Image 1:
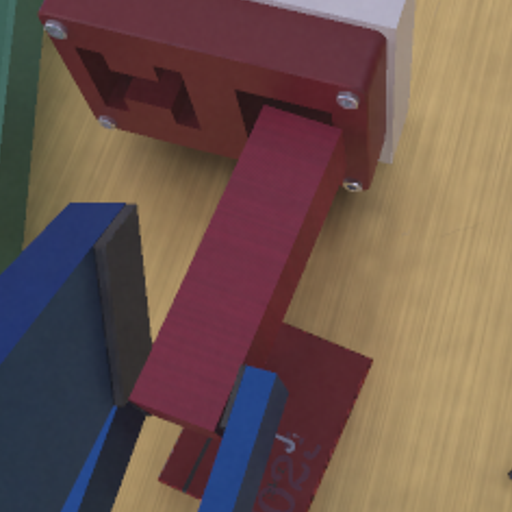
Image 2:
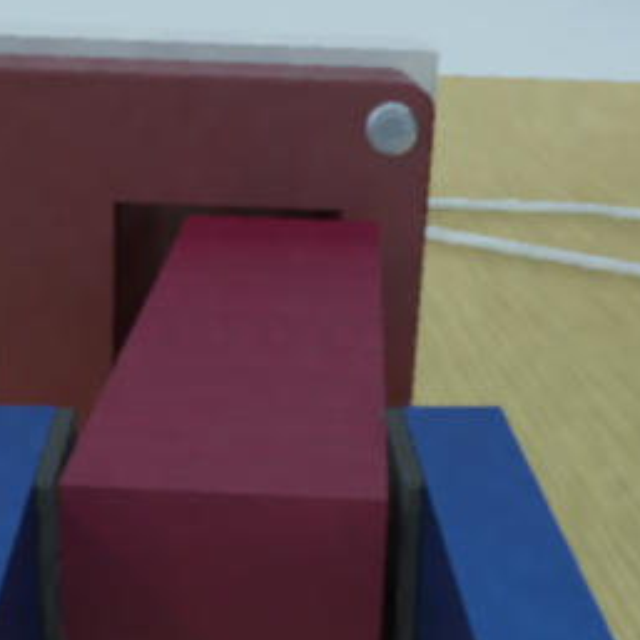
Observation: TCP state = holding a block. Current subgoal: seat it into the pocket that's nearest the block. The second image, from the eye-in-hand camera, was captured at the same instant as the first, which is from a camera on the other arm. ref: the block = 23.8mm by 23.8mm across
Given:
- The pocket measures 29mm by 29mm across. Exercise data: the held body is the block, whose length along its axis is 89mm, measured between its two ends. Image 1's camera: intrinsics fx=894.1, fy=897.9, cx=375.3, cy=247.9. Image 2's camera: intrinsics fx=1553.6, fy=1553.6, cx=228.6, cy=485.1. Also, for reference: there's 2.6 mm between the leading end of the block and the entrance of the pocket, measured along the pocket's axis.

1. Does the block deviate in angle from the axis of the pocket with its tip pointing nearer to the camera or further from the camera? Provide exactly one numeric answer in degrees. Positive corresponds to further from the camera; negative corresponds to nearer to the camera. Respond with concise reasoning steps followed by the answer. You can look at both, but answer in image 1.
Tip at (307, 136)
50 mm back along its center line: (240, 289)
If it were straight, that would be at (253, 291)
The difference has a component of 2.8 px further from the camera
At about 1.01 px/mm, that's 2.8 / 1.01 = 2.8 mm
Its rear end leans asin(2.8 / 50) = 3° that way, so its tip points nearer to the camera
Answer: -3
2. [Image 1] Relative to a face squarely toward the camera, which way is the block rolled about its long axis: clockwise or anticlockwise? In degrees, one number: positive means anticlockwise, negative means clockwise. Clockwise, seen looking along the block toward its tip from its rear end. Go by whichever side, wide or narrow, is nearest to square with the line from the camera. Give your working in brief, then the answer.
Across its tip, its midline runs from (269, 124) to (344, 148)
Square to the camera, that would run from (269, 119) to (344, 153)
So it's rolled about 16° anticlockwise
Answer: 16
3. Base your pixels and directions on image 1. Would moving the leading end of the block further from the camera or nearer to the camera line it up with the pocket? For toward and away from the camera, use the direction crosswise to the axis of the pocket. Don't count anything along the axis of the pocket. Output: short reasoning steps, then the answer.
Image 1: tip at (307, 136), pocket at (287, 126)
Image 2: tip at (280, 311), pocket at (224, 317)
Let g be the gap along the axis, d the offset away from image 1's camera, and s the offset to the right in image 1
s ≈ 6.4 mm
In image 1 it looks 0.7 mm out along the axis: 0.89 g + 0.45 d - 0.01 s = 0.7
In image 2 it looks -0.8 mm out along the axis: 0.25 g + 0.93 d + 0.26 s = -0.8
Solving: g = 2.5 mm, d = -3.3 mm
Answer: Further
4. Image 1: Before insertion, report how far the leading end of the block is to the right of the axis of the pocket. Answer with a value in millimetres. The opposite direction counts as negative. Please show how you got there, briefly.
Tip at (307, 136), pocket at (287, 126)
Gap along the axis ≈ 2.6 mm
Pushed straight in, it lands at (309, 129)
Its miss has a component of 21.9 px to the right
Scale that way ≈ 3.39 px/mm
Offset = 21.9 / 3.39 = 6.5 mm
Answer: 6.5
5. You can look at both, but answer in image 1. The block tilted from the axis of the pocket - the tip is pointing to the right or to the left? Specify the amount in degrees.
Right, 4°
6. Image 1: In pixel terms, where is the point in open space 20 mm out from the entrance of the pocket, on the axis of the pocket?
(266, 184)
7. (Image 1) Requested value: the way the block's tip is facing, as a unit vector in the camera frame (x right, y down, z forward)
[0.35, -0.88, 0.32]
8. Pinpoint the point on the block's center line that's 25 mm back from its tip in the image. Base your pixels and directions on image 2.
(268, 372)
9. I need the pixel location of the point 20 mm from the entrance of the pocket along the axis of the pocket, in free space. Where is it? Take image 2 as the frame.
(224, 359)
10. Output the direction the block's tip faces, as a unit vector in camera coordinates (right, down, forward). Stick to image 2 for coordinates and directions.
[0.08, -0.38, 0.92]
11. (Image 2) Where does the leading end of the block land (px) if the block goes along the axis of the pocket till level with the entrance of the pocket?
(279, 306)
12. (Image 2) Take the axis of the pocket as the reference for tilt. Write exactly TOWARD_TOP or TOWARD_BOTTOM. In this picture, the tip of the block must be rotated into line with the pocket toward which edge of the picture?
TOWARD_BOTTOM
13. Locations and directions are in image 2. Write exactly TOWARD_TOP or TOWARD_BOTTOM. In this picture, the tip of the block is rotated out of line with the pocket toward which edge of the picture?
TOWARD_TOP
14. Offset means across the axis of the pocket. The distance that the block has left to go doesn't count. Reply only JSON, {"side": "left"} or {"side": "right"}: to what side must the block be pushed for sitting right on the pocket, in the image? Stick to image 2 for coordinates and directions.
{"side": "left"}
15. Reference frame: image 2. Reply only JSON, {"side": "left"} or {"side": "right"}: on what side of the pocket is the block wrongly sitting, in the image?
{"side": "right"}
